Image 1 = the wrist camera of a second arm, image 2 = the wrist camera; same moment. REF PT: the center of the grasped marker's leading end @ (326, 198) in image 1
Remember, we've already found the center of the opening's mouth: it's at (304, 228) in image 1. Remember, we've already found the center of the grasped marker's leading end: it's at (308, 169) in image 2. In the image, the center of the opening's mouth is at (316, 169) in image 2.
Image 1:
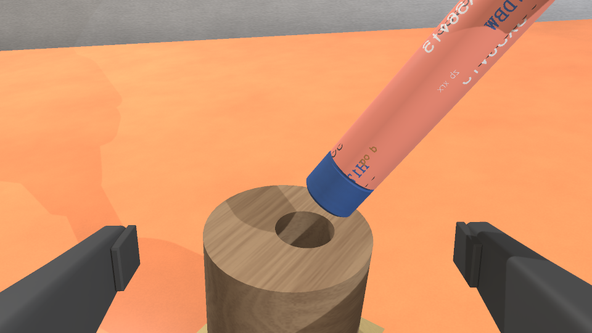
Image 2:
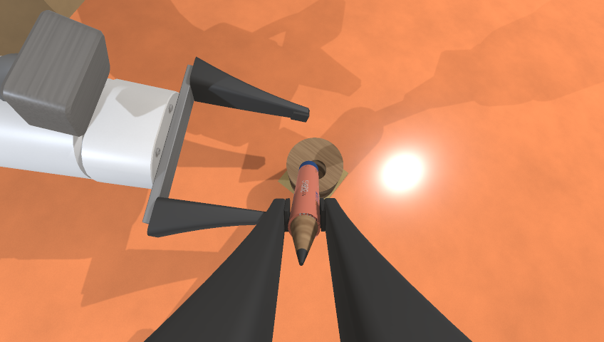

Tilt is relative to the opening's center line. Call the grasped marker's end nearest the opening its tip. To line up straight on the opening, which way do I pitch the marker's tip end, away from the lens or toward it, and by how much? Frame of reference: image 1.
Away from the lens, 4°

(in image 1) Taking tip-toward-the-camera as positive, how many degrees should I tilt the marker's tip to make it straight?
-4 degrees

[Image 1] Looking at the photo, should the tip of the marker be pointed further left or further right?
It should be pointed further right.

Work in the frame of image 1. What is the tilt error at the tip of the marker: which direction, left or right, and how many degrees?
Left, 33°

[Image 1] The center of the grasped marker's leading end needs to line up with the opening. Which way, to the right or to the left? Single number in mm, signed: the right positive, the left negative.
-5.4

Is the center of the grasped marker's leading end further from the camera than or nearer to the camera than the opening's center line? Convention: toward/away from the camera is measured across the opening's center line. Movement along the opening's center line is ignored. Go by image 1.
Nearer

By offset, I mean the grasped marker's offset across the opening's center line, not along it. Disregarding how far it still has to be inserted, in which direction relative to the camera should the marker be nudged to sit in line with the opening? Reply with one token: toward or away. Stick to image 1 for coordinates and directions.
away
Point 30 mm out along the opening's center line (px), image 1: (312, 139)
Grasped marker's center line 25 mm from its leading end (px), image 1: (387, 131)
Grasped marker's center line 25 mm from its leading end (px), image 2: (307, 180)
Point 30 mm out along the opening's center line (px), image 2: (317, 159)
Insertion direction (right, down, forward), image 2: [0.00, 0.26, 0.97]
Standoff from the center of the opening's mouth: 15.6 mm
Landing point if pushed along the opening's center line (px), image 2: (308, 174)
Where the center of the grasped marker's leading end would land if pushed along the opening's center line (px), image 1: (322, 243)

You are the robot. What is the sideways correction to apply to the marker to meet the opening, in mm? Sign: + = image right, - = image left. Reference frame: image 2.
+6.7 mm

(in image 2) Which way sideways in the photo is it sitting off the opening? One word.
left

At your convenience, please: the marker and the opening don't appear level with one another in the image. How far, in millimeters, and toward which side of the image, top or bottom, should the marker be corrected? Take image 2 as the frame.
Toward the top, 4.2 mm
